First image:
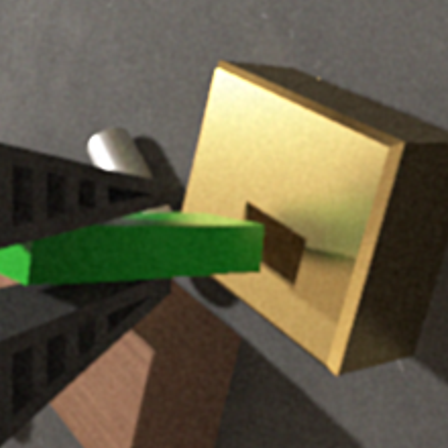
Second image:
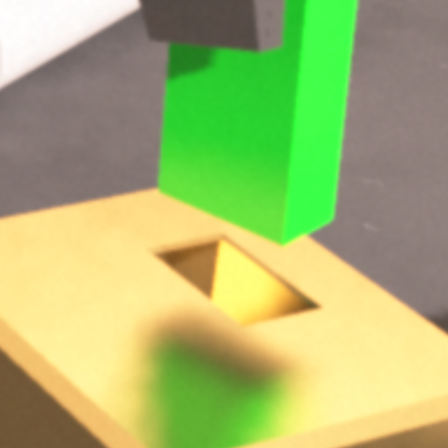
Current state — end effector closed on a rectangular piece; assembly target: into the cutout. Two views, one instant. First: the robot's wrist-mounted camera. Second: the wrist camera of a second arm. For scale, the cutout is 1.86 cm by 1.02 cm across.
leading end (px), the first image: (232, 241)
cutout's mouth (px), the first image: (269, 243)
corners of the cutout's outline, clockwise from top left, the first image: (247, 203), (305, 240), (292, 286), (236, 245)
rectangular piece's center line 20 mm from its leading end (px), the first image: (154, 243)
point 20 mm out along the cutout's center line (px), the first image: (196, 250)
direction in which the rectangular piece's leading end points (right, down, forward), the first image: [0.75, 0.13, 0.65]
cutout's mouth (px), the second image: (233, 277)
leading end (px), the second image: (244, 205)
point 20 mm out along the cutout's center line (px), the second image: (255, 122)
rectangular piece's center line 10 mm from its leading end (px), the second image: (251, 127)
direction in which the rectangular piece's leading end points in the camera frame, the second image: [-0.02, 0.90, 0.43]
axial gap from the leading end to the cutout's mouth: 10.0 mm
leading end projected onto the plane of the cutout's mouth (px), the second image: (233, 282)
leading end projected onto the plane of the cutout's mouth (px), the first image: (267, 238)

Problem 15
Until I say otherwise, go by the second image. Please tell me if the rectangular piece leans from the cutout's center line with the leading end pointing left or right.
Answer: right

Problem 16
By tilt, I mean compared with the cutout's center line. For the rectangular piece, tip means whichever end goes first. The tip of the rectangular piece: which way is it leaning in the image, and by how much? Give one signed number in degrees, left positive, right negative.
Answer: -2.6°

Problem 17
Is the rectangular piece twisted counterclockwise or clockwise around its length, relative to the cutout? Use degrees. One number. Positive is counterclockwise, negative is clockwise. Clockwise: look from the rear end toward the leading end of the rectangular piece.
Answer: 16.7

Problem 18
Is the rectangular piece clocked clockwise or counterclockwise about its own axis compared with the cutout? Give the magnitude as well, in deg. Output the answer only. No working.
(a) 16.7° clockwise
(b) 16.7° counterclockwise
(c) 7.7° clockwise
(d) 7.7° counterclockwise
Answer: b

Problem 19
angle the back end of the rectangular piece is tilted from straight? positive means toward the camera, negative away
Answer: +2.1°

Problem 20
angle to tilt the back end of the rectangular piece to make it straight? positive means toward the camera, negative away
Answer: -2.1°

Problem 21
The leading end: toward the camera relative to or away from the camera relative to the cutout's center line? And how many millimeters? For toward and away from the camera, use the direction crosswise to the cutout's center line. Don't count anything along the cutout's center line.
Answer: 1.1 mm toward
